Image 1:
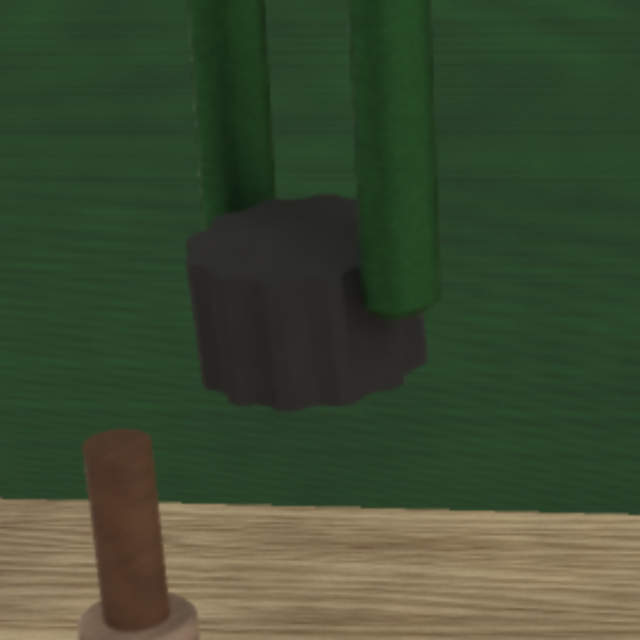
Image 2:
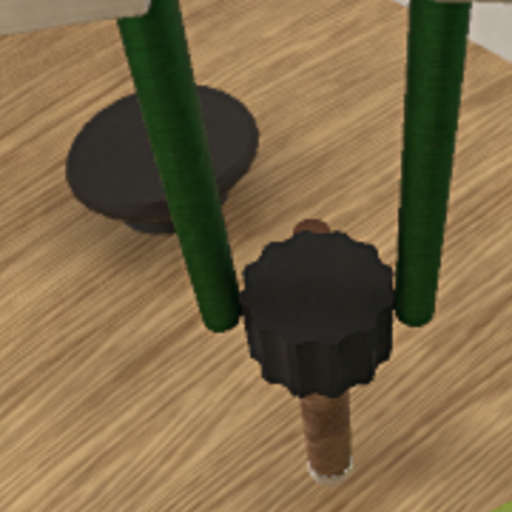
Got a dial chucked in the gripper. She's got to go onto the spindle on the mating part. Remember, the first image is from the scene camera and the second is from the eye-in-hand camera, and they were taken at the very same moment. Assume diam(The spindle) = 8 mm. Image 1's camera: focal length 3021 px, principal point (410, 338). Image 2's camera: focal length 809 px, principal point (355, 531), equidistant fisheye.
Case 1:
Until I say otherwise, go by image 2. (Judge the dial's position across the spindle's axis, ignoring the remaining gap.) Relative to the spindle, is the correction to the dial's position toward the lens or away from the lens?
Away from the lens
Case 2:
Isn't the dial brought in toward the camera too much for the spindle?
Yes
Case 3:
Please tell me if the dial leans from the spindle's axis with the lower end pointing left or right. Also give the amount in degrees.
0°
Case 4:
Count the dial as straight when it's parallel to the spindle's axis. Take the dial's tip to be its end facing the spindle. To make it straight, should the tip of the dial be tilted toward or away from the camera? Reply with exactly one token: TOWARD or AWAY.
AWAY
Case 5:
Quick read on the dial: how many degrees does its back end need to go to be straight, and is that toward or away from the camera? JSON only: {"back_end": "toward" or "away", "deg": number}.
{"back_end": "toward", "deg": 2}
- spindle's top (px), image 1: (117, 443)
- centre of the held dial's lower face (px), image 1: (314, 361)
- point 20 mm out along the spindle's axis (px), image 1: (99, 284)
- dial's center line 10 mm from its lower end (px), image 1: (305, 286)
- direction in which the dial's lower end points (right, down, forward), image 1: [0.10, 0.91, 0.40]
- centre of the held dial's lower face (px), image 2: (320, 339)
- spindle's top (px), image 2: (311, 231)
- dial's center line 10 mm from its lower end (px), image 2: (318, 307)
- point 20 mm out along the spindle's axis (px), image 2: (306, 164)
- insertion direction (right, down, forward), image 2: [0.01, 0.37, 0.93]
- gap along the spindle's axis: 0.7 mm
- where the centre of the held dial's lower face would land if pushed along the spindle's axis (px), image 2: (320, 341)
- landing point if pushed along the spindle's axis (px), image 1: (315, 366)
